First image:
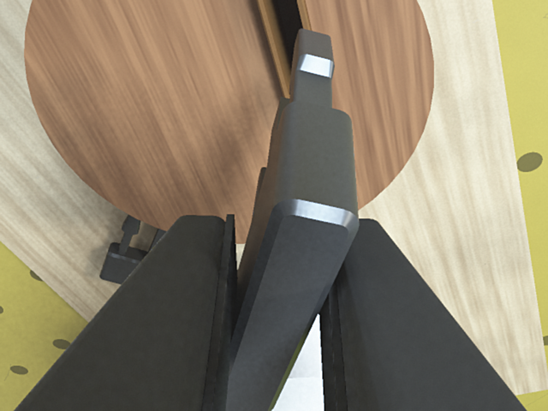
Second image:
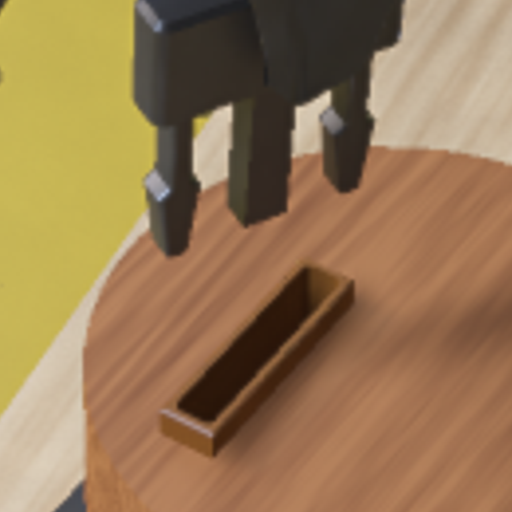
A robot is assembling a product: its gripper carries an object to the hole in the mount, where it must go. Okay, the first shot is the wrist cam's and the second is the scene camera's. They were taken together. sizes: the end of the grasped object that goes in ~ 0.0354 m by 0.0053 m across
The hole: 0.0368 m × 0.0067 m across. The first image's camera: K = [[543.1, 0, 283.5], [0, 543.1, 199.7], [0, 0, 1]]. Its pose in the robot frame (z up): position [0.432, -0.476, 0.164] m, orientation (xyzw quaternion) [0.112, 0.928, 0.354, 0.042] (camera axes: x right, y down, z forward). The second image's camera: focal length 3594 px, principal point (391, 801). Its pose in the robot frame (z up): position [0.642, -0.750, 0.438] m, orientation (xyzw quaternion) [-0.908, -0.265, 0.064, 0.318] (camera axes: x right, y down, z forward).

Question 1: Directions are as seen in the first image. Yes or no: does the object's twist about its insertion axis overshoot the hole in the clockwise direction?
Yes
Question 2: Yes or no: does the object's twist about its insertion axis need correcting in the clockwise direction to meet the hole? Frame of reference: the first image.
No
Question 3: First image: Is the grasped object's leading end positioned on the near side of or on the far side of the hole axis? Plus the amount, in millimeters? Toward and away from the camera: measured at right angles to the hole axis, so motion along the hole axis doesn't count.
Near side, 2.2 mm
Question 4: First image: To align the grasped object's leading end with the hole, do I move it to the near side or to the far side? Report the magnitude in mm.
Far side, 2.2 mm
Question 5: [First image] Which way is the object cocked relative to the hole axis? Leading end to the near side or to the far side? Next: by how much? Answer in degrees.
Far side, 1°
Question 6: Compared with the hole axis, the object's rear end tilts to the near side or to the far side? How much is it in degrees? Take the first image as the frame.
Near side, 1°
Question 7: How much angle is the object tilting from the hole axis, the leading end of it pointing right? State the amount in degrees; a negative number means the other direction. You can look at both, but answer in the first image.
3
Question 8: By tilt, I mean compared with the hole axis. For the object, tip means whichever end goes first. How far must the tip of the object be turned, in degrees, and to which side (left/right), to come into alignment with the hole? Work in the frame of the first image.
3 degrees, left
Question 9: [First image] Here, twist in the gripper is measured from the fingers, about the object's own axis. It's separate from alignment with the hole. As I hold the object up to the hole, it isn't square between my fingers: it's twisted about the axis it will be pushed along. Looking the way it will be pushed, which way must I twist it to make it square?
Counterclockwise
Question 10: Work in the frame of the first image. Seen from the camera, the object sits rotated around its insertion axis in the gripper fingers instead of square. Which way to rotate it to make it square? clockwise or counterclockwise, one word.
counterclockwise
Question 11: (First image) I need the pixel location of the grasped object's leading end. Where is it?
(290, 115)
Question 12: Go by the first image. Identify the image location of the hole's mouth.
(292, 52)
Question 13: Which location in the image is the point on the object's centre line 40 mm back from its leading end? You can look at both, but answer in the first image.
(275, 296)
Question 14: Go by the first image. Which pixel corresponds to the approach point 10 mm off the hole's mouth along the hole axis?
(293, 75)
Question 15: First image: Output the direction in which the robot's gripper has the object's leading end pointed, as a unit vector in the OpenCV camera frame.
[0.06, -0.66, 0.75]
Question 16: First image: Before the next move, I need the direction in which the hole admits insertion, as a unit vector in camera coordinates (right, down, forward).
[0.00, -0.67, 0.75]
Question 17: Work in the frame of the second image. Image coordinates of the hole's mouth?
(259, 342)
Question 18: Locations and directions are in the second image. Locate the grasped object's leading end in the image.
(256, 211)
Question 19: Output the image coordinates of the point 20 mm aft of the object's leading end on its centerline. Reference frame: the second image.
(264, 108)
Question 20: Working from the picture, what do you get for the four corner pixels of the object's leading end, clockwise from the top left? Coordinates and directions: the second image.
(149, 235), (342, 164), (361, 187), (167, 259)
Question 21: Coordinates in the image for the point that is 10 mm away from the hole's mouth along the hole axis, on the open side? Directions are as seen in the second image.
(260, 294)
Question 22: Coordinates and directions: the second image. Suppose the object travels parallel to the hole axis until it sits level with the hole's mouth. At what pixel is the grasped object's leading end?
(251, 352)
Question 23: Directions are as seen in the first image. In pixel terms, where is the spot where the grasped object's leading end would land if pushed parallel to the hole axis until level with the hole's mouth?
(289, 42)
